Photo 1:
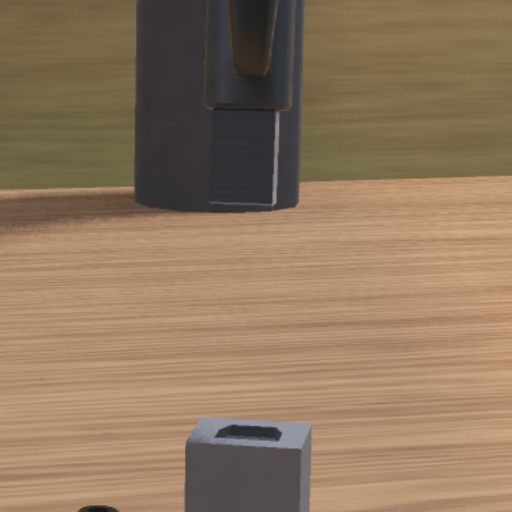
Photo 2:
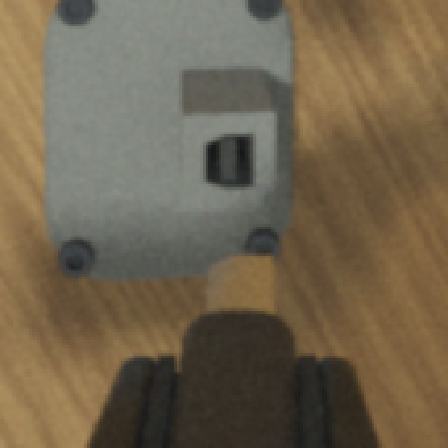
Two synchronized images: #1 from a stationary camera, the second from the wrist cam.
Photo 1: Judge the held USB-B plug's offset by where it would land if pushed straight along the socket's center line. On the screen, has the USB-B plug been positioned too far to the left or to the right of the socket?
It has been positioned too far to the left.
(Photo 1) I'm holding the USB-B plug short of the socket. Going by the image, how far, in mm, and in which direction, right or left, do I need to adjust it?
1 mm, right
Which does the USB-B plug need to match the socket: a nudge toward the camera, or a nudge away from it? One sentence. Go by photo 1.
It needs a nudge toward the camera.
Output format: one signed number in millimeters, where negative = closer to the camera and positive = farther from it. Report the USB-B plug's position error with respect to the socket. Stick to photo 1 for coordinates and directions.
1
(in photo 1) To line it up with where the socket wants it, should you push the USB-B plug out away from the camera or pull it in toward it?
Pull in
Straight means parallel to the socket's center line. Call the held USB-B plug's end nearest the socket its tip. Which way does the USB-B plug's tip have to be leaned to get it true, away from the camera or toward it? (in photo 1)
Away
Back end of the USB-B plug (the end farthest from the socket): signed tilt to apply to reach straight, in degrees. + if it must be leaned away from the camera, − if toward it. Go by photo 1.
-6.5°
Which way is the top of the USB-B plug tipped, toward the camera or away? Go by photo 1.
away
